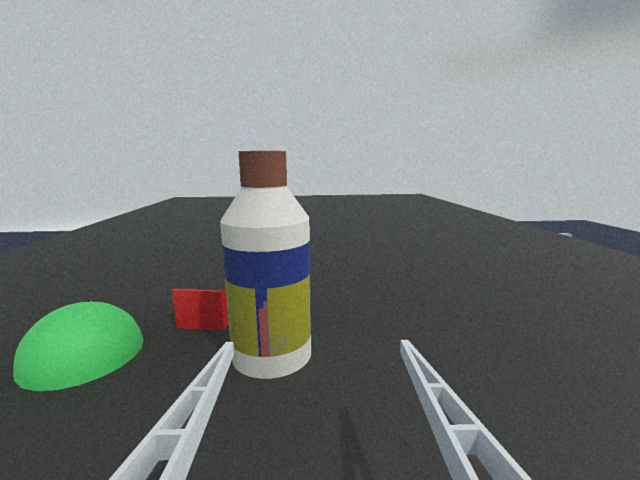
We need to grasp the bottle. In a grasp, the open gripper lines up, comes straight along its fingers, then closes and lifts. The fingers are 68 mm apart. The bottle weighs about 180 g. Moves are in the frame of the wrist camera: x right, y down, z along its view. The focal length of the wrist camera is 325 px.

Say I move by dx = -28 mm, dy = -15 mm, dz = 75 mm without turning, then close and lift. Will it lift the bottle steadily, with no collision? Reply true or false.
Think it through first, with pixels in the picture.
Open fingertips: (220, 285) and (327, 284)
Their height above the table: 53 mm
Way in: clear.
The fingers overlap it by 21 mm from their tips.
Width at the pads: 52 mm
Once gripped, the pads press on it about 15° from head-on.
Weight: about 180 g
Center of mass: (268, 275)
The pads can hold that.
Answer: true

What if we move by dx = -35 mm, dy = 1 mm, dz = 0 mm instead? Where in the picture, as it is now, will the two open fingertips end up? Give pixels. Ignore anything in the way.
(146, 349) and (313, 347)

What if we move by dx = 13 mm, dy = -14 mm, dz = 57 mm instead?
(282, 290) and (398, 289)
